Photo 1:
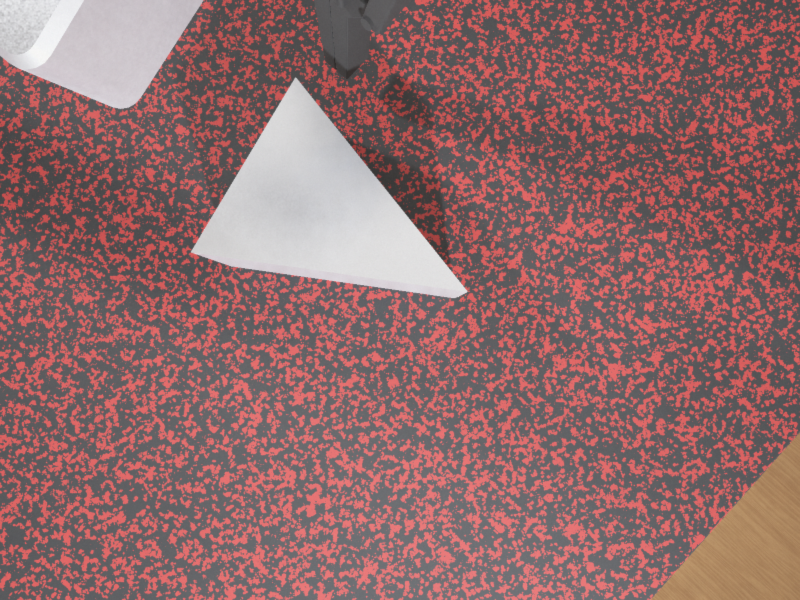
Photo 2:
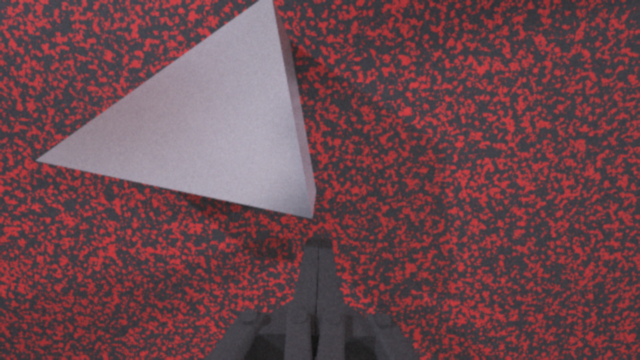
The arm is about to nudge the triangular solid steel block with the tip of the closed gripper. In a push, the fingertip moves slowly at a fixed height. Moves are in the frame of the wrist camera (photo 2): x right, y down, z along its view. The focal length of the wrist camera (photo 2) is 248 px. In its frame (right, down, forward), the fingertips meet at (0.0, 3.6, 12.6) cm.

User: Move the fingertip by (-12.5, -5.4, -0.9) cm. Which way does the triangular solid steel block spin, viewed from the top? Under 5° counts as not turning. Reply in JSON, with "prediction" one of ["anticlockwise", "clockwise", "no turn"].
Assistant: {"prediction": "no turn"}

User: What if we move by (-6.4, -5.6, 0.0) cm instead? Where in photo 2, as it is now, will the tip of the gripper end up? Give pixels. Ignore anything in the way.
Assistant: (192, 140)

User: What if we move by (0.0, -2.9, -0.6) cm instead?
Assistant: (319, 195)
